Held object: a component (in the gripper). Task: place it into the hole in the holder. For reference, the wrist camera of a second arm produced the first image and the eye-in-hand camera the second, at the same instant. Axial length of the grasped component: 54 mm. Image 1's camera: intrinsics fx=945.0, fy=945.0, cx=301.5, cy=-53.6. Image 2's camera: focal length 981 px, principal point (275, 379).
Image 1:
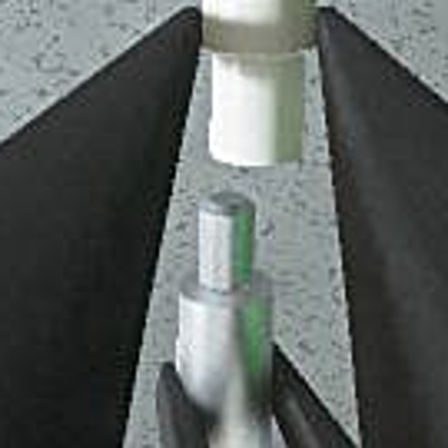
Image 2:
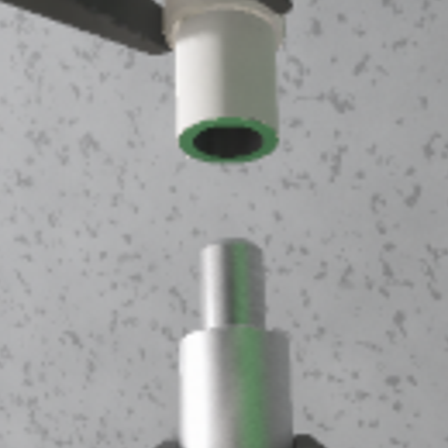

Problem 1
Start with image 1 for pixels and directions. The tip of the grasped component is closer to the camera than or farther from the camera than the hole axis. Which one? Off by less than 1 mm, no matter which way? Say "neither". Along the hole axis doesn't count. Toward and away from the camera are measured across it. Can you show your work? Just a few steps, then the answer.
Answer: Image 1: leading end at (227, 198), hole at (257, 150)
Image 2: leading end at (231, 245), hole at (228, 141)
Let g be the gap along the axis, d the offset away from image 1's camera, and s the offset to the right in image 1
s ≈ -4.4 mm
In image 1 it looks 7.1 mm out along the axis: 0.95 g - 0.3 d - 0.01 s = 7.1
In image 2 it looks 13.8 mm out along the axis: 0.89 g + 0.41 d - 0.2 s = 13.8
Solving: g = 10.3 mm, d = 9.1 mm
=> farther
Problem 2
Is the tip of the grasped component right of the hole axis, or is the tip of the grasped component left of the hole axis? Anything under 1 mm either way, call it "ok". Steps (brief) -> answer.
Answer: Leading end at (227, 198), hole at (257, 150)
Gap along the axis ≈ 10.3 mm
Pushed straight in, it lands at (228, 132)
Its miss has a component of 29.8 px left
Scale that way ≈ 6.77 px/mm
Offset = 29.8 / 6.77 = 4.4 mm
=> left
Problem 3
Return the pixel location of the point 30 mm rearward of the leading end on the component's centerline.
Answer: (225, 383)
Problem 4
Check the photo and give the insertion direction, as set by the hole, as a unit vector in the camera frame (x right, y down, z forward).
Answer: [0.02, -1.00, -0.09]
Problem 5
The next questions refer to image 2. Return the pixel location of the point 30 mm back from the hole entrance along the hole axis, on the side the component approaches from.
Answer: (234, 365)
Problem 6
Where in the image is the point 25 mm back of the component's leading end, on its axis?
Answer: (236, 423)
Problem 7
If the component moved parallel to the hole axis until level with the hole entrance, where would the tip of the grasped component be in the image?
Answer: (230, 175)
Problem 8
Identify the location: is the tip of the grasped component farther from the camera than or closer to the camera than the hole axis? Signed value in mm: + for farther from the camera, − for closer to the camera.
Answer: +10.2
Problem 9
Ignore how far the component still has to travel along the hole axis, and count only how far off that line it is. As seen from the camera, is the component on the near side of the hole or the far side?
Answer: far
